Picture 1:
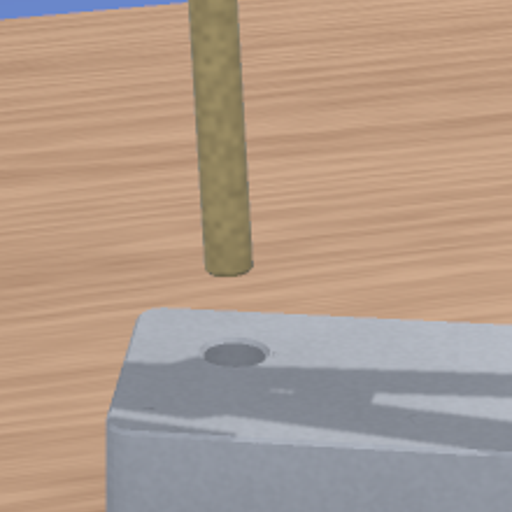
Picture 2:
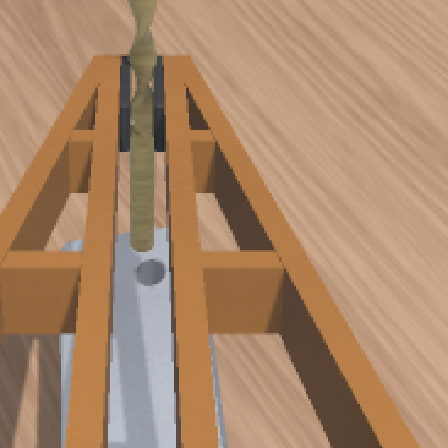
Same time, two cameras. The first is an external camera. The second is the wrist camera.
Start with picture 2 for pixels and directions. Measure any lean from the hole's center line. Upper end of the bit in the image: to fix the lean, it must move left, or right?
left
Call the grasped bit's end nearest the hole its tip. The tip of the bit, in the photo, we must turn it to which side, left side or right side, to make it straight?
right
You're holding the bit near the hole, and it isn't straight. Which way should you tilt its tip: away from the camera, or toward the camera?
away
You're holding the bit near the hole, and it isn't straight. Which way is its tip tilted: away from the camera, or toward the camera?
toward
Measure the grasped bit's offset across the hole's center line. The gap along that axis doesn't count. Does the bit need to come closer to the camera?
Yes.
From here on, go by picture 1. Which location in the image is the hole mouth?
(234, 351)
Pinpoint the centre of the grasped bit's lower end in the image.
(229, 272)
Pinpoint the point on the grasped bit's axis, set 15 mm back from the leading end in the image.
(219, 118)
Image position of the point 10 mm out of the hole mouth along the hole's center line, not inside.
(235, 256)
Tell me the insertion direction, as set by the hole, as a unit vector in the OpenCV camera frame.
[0.01, 0.94, 0.35]
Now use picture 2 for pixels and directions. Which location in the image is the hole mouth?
(149, 271)
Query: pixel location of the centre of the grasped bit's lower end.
(142, 244)
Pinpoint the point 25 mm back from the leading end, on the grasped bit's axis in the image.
(142, 152)
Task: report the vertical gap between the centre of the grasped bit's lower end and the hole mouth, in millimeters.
8.4
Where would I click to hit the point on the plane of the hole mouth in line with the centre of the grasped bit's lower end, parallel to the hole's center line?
(148, 269)
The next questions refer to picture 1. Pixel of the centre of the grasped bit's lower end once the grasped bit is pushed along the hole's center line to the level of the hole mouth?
(228, 352)
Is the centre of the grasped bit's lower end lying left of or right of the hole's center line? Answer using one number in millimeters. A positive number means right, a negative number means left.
-0.6
